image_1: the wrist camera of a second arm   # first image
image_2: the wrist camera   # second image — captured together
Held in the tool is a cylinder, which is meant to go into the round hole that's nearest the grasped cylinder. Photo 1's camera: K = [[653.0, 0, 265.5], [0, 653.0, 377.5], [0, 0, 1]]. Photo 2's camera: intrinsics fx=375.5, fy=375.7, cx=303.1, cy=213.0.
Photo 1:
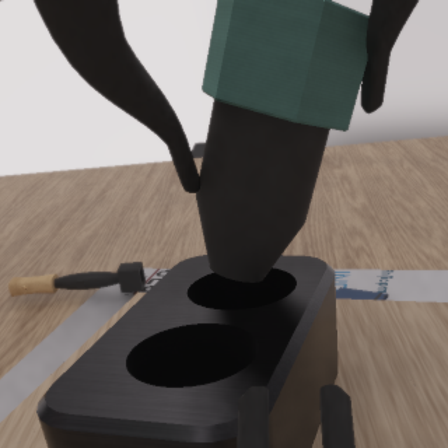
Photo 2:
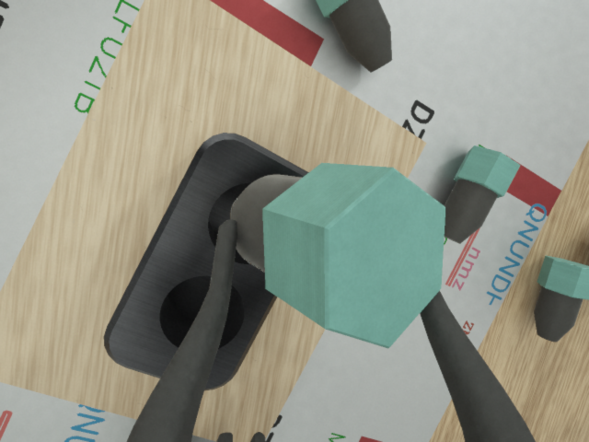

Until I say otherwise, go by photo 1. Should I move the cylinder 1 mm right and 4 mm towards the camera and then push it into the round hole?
No. Tilt the cylinder's back end 19° left and 4° towards the camera, pivoting on its leading end. Then make that move, and slide it straight in.
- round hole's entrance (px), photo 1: (241, 286)
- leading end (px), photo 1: (236, 272)
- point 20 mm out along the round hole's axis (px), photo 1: (232, 203)
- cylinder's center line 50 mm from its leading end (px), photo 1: (287, 47)
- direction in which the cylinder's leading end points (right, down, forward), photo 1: [-0.23, 0.88, 0.42]
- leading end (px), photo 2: (250, 213)
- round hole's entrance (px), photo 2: (250, 224)
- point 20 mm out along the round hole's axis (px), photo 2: (259, 240)
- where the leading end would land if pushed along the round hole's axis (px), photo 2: (249, 212)
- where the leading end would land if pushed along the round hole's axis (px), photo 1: (237, 281)
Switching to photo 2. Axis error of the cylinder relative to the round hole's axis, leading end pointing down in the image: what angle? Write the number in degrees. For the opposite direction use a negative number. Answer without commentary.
0
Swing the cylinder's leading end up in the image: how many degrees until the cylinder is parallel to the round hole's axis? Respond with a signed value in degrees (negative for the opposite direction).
0
